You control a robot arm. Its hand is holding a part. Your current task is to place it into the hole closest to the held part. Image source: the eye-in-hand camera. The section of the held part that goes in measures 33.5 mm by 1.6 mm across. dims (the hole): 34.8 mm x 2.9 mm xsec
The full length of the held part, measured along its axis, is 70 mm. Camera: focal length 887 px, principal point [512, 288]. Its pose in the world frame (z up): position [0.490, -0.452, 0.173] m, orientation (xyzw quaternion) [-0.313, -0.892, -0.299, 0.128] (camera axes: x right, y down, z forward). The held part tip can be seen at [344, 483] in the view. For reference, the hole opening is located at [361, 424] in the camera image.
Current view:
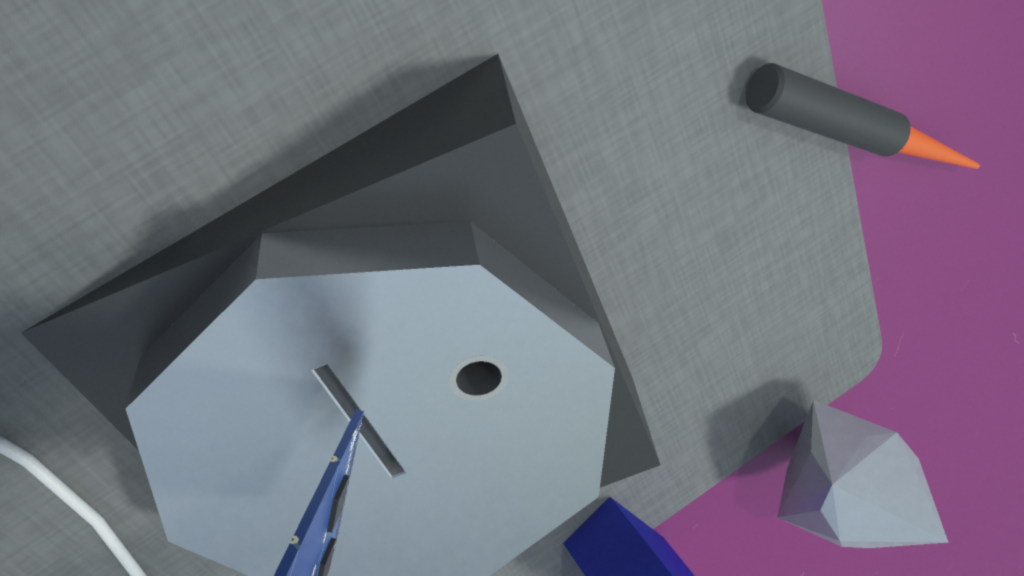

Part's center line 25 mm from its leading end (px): [309, 564]
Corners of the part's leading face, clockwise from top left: [356, 408], [364, 410], [333, 554], [326, 552]
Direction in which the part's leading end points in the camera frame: [0.06, -0.33, 0.94]
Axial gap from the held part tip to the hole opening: 12.7 mm
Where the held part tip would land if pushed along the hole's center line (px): [344, 436]
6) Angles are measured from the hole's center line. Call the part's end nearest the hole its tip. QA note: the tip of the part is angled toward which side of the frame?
Right
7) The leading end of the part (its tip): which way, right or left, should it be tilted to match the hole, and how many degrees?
Left, 13°
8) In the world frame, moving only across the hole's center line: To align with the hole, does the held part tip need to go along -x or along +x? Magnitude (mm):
-x, 4.6 mm
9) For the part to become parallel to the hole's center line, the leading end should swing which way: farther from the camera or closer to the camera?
Closer
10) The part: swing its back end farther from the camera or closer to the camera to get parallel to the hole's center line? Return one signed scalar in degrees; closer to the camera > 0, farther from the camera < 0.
-16
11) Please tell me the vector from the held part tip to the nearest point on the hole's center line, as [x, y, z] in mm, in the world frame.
[-4.6, -0.7, 1.4]
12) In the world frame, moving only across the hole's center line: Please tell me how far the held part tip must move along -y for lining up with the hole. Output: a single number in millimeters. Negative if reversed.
0.7
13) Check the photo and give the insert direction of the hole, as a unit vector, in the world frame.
[-0.29, 0.05, -0.96]
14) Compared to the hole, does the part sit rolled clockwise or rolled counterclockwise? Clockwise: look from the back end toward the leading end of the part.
Clockwise
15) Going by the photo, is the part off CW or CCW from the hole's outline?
It's off 36° CW.
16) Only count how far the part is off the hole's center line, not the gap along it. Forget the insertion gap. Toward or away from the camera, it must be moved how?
Toward the camera
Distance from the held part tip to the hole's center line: 4.8 mm
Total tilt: 21 degrees
